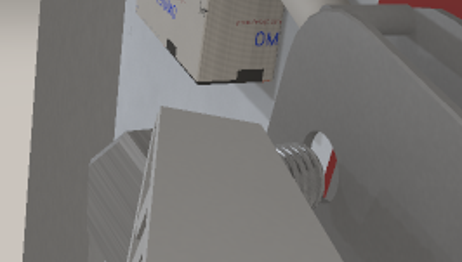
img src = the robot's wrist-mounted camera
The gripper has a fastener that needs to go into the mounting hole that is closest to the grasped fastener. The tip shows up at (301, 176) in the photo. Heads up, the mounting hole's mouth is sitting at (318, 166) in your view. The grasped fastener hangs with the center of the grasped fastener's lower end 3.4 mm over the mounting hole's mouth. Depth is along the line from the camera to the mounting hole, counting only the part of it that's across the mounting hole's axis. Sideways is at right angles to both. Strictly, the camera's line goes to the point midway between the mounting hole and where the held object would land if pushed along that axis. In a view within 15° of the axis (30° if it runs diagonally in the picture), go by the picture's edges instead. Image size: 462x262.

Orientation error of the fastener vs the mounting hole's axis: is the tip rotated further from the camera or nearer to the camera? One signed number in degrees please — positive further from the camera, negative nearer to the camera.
17
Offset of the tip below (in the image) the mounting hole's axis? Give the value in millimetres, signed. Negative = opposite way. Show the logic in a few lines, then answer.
Tip at (301, 176), mounting hole at (318, 166)
Gap along the axis ≈ 3.4 mm
Pushed straight in, it lands at (320, 174)
Its miss has a component of 7.9 px toward the bottom of the picture
Scale that way ≈ 7.06 px/mm
Offset = 7.9 / 7.06 = 1.1 mm
Final answer: 1.1
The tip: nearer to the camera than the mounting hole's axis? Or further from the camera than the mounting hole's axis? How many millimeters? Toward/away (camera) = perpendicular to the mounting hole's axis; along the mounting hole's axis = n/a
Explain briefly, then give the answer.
Tip at (301, 176), mounting hole at (318, 166)
Gap along the axis ≈ 3.4 mm
Pushed straight in, it lands at (320, 174)
Its miss has a component of 0.7 px nearer to the camera
Scale that way ≈ 3.47 px/mm
Offset = 0.7 / 3.47 = 0.2 mm
Final answer: nearer, 0.2 mm
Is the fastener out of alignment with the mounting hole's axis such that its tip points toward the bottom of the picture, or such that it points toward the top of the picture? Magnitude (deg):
up, 2°
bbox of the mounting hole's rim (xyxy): [300, 130, 338, 203]
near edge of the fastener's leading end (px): (325, 173)
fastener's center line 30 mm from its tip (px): (135, 205)
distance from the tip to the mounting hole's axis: 1.1 mm
